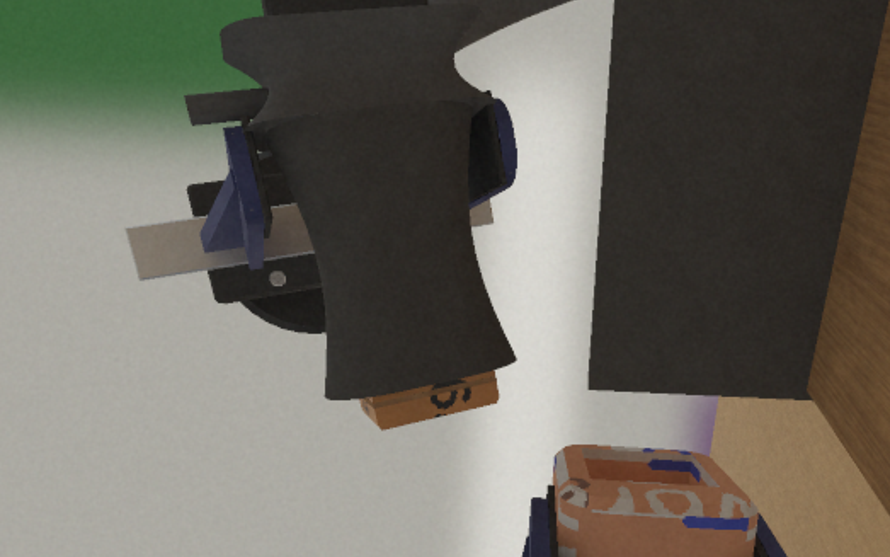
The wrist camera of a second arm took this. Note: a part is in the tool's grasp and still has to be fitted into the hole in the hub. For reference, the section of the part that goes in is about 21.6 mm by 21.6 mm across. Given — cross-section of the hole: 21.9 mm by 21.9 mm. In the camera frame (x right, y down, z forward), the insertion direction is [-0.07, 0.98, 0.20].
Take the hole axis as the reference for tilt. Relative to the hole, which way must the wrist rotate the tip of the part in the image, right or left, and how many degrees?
Left, 14 degrees
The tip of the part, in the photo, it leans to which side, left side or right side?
right
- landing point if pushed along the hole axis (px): [426, 446]
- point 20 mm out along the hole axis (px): [656, 356]
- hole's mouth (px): [645, 465]
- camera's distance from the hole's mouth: 14.0 cm
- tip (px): [428, 409]
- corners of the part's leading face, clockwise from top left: [365, 414], [467, 391], [496, 403], [382, 430]
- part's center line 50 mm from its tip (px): [370, 127]
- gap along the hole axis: 7.0 mm
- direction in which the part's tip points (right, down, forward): [0.17, 0.96, 0.20]
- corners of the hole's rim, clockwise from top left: [580, 447], [692, 454], [719, 487], [590, 478]
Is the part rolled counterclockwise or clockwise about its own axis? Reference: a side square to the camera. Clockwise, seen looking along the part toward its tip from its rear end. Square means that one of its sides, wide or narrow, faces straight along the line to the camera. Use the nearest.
counterclockwise
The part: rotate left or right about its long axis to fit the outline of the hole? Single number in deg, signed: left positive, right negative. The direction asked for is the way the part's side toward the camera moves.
19
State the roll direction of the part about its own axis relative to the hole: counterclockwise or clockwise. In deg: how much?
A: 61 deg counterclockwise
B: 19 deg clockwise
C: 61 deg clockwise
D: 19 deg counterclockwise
D
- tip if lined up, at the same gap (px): [648, 428]
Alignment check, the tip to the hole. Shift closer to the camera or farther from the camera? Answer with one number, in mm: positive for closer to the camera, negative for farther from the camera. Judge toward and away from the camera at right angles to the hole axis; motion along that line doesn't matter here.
3.4
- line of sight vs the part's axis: 80 deg
